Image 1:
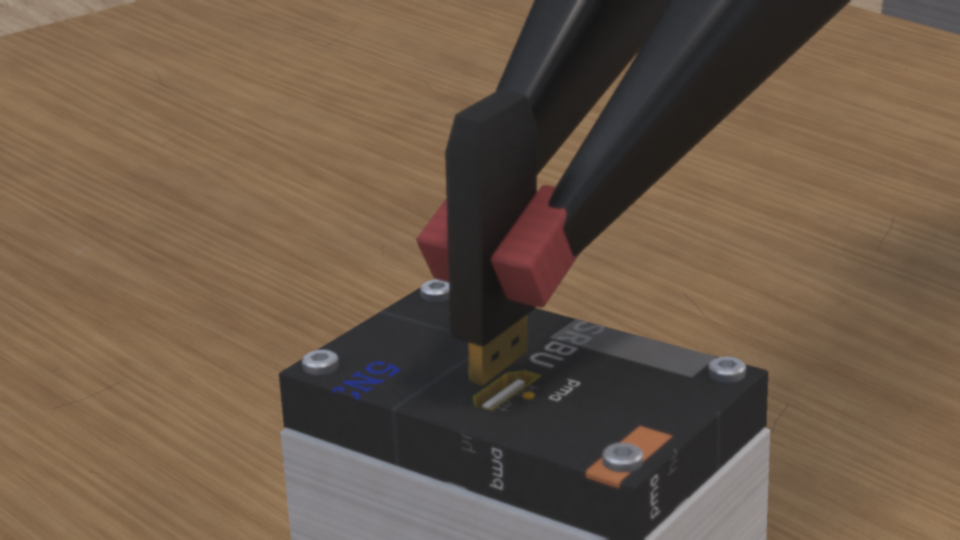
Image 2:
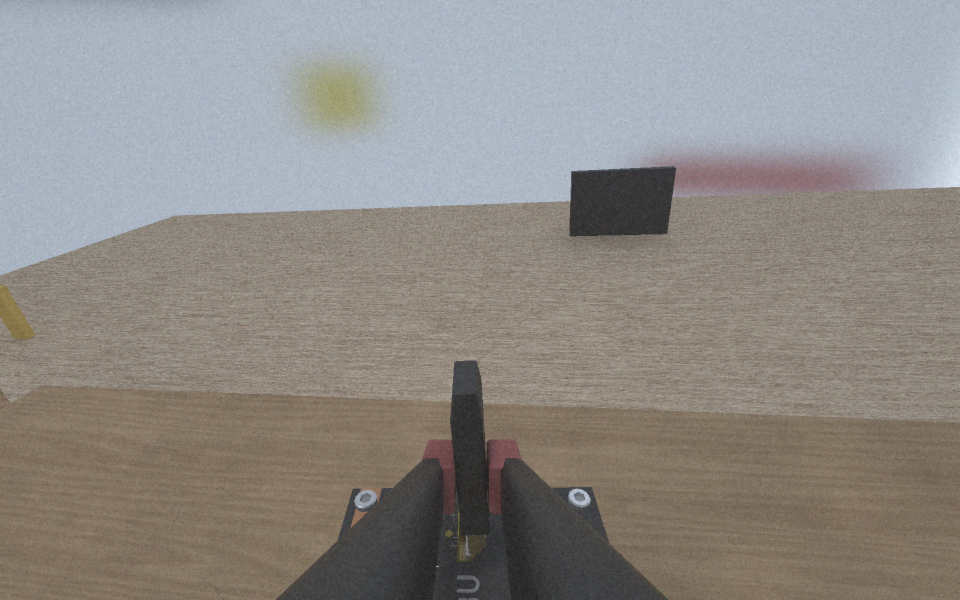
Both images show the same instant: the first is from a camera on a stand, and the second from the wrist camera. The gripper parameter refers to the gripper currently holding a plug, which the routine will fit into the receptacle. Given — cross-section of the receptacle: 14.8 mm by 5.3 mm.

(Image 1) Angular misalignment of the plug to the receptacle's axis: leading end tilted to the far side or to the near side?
Far side
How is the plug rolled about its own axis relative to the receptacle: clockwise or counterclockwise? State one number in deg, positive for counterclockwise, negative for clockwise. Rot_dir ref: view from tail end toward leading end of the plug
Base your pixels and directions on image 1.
0
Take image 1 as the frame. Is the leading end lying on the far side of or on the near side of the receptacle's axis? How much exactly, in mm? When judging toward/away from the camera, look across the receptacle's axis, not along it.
2 mm to the far side
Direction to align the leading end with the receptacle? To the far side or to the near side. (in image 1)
Near side
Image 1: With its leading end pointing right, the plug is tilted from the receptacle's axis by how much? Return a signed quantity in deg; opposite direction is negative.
-1
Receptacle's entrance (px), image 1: [503, 389]
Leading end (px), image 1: [495, 365]
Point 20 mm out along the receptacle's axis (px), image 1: [499, 287]
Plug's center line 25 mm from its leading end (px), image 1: [493, 241]
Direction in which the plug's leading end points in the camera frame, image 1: [0.02, 0.88, 0.48]
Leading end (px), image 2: [477, 529]
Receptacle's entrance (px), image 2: [468, 534]
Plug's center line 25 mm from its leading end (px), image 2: [471, 460]
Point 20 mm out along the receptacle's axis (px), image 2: [467, 484]
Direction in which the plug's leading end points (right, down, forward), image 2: [0.06, 0.92, 0.40]
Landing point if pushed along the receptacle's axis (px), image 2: [477, 538]
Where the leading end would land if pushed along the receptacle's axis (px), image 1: [495, 382]
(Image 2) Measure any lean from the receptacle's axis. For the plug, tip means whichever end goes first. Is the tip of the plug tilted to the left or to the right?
The tip is tilted to the right.
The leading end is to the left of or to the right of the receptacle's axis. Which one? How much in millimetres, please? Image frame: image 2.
3 mm right
